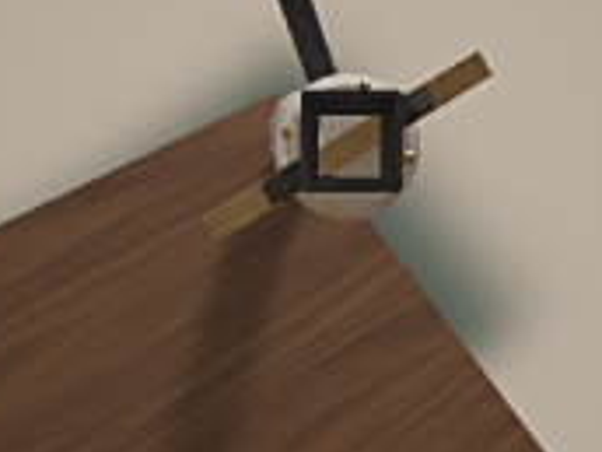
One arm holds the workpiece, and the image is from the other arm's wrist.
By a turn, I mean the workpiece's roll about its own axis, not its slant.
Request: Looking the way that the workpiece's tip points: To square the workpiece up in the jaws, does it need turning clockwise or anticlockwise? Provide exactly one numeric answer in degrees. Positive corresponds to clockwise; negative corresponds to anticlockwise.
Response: 32
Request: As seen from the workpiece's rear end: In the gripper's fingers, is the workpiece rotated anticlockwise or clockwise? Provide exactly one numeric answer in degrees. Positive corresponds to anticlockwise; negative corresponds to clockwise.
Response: 32
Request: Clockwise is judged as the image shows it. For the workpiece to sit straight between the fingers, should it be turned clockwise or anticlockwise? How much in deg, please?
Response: anticlockwise, 32 degrees
